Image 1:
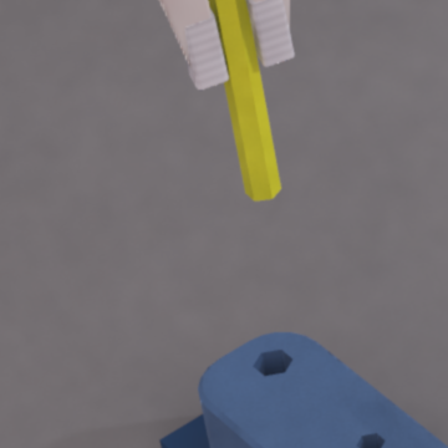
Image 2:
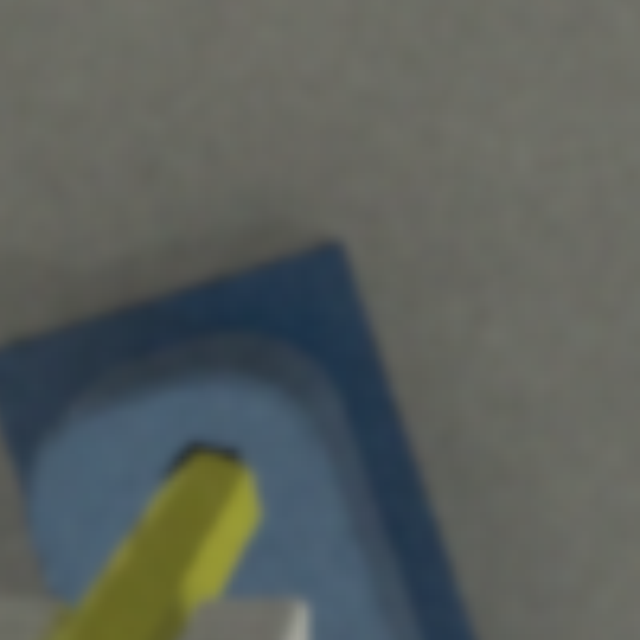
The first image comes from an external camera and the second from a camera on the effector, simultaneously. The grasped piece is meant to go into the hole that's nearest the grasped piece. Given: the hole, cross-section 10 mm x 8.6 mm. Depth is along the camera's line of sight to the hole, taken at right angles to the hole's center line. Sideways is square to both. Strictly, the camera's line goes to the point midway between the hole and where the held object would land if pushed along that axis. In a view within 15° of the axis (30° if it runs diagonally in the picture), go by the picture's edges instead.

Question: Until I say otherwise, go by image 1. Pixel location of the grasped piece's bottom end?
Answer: (263, 190)

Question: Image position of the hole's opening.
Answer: (273, 362)

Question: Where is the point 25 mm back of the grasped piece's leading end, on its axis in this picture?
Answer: (247, 104)

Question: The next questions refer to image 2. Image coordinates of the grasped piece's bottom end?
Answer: (212, 499)

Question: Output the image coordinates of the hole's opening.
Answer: (206, 483)

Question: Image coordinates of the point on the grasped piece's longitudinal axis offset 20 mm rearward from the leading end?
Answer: (170, 568)

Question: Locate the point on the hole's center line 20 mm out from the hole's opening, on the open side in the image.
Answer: (174, 542)

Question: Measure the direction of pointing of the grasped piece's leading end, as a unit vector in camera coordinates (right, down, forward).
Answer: [-0.05, -0.10, 0.99]

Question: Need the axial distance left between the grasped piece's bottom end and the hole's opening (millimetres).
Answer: 43 mm

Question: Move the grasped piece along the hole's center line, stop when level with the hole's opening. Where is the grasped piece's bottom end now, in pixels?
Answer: (274, 379)

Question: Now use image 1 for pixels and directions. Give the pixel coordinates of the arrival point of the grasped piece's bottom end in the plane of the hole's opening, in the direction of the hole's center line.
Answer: (286, 325)

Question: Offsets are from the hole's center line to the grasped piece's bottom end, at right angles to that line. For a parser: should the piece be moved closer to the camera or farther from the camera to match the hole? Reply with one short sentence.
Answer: It should be moved closer to the camera.

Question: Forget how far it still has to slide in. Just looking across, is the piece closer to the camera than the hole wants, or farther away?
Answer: farther away

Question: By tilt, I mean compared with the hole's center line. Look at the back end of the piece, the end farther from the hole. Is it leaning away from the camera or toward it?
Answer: Away

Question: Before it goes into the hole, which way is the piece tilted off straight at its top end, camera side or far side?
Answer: Far side

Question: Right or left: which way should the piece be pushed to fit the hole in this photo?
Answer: It should be pushed to the left.

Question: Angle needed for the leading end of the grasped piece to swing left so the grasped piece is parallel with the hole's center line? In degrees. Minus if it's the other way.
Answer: 0.6

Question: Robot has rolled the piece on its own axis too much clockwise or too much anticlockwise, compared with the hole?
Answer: clockwise

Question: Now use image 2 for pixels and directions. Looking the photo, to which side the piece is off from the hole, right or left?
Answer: Right

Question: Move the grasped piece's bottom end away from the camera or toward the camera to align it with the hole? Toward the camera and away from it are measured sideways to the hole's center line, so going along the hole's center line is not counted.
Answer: Away

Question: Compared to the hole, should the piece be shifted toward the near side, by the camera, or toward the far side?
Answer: Toward the far side, 14 mm.
